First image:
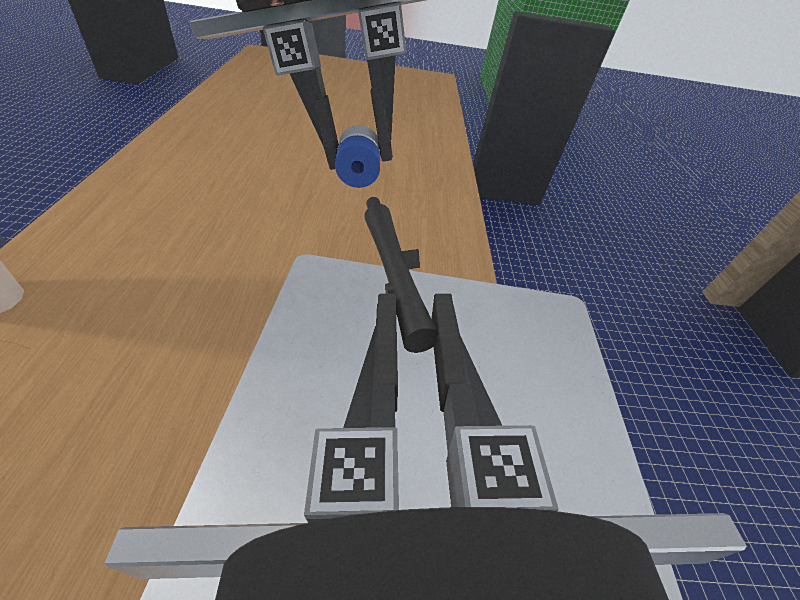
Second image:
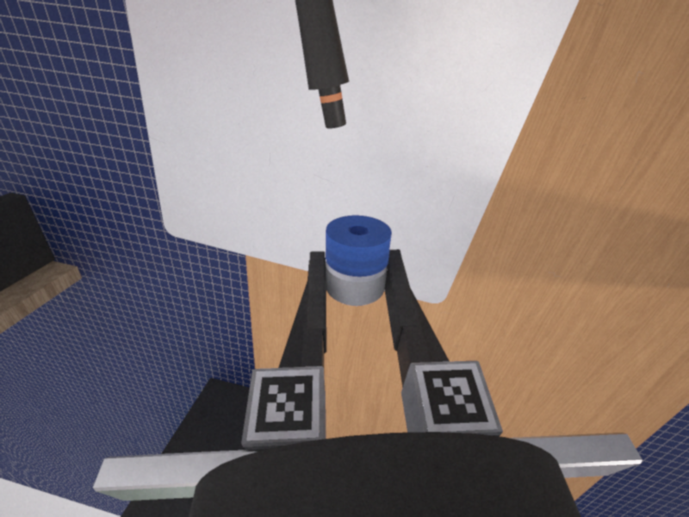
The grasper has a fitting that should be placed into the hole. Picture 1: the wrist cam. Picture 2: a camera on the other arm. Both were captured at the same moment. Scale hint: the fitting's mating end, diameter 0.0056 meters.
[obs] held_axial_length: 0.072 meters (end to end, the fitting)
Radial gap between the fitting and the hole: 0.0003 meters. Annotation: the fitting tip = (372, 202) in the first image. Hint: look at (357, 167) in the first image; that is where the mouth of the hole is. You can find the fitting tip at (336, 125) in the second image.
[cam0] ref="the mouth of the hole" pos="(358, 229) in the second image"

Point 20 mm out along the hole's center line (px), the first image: (355, 190)
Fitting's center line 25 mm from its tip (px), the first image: (385, 239)
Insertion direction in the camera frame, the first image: [-0.03, -0.72, 0.70]
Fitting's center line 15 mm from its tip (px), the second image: (324, 59)
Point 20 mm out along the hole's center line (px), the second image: (363, 166)
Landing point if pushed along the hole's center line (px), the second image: (334, 228)
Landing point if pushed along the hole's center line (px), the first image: (374, 166)
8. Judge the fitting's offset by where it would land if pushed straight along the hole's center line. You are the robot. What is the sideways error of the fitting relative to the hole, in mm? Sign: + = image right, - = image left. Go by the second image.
-7.7 mm
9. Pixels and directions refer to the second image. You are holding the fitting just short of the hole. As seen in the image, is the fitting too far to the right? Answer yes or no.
No
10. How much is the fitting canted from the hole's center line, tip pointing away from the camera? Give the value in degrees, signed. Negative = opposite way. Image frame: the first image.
2
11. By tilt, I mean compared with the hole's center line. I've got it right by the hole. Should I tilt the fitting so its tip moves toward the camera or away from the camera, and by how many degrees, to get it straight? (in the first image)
Tip toward the camera, 2°
